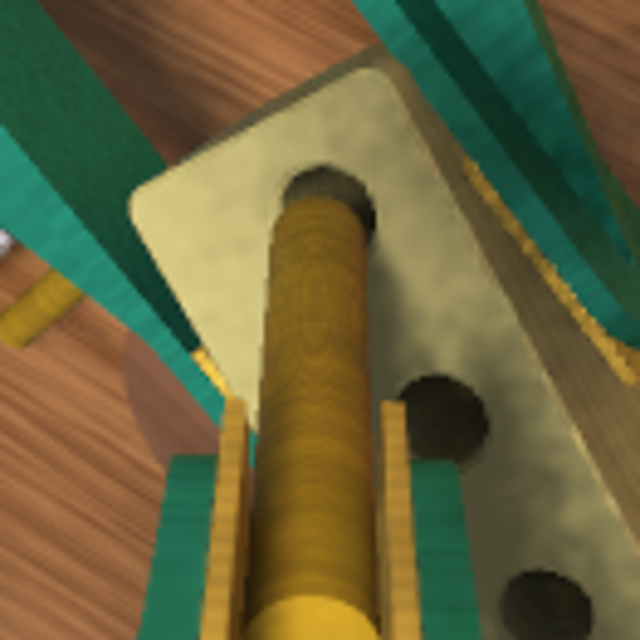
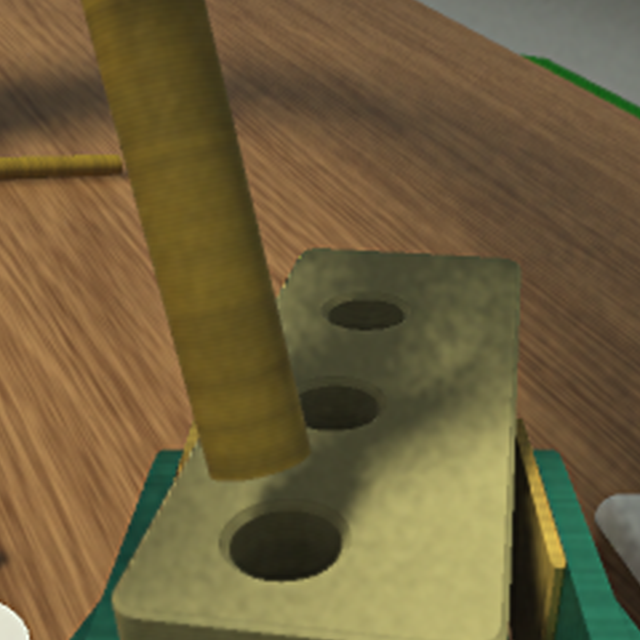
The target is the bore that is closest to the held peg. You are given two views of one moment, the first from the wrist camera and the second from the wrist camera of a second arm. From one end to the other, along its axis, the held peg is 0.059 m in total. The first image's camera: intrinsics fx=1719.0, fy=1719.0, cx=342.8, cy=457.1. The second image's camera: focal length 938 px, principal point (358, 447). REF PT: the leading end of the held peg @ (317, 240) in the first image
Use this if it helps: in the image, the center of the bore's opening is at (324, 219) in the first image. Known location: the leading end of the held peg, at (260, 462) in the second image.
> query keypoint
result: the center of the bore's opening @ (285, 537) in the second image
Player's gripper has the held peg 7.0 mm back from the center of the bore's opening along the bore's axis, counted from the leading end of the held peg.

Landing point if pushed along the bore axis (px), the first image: (343, 216)
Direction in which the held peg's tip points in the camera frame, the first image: [-0.01, -0.52, 0.85]
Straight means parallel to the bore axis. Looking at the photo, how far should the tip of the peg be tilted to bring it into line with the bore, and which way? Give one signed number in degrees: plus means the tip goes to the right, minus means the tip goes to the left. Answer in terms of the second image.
-9.6°
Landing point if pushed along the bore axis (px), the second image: (265, 531)
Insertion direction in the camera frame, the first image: [0.33, -0.42, 0.85]
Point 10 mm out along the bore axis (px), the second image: (279, 436)
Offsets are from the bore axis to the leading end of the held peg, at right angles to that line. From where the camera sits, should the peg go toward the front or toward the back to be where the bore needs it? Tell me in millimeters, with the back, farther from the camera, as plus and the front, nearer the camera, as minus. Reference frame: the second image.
-1 mm
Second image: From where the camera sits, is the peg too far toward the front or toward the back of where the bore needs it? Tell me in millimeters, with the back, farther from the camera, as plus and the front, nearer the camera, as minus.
+1 mm
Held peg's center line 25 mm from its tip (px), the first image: (315, 376)
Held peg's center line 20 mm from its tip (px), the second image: (196, 208)
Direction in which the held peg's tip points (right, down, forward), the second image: [0.21, 0.94, 0.28]
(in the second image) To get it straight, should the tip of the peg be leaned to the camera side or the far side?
Lean it 17.8° to the far side.
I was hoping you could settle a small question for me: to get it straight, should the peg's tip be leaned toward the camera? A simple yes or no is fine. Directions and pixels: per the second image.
No
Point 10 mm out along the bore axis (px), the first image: (286, 253)
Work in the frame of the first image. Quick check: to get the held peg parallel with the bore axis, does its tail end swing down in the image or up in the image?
Up
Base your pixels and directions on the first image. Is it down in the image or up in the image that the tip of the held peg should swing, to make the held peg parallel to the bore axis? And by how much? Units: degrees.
5.0° down
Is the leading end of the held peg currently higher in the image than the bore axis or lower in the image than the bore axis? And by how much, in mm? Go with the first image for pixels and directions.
0 mm
